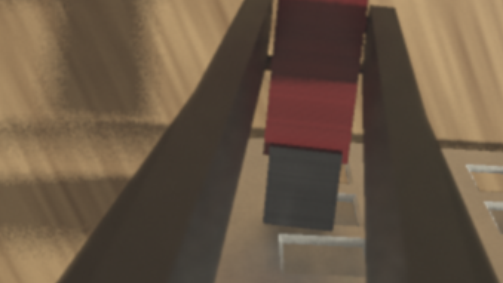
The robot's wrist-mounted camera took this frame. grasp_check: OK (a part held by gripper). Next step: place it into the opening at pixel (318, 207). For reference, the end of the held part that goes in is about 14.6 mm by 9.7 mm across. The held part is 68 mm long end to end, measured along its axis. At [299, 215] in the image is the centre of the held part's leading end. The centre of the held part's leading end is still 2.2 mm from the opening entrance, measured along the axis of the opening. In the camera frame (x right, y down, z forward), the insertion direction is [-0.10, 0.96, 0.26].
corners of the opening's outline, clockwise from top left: [280, 191], [353, 195], [359, 224], [281, 220]
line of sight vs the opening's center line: 60 degrees
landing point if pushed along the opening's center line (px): [298, 224]
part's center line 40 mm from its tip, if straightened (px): [318, 35]
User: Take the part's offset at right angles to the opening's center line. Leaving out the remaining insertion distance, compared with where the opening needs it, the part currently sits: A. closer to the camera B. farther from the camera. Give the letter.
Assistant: A
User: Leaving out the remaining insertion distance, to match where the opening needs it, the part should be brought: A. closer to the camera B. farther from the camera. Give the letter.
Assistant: B
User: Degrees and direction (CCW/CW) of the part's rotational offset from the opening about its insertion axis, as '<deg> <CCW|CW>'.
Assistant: 6 CW
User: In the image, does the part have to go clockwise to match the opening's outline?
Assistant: No.
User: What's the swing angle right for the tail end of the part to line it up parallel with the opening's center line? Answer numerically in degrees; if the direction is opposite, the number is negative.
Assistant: 0
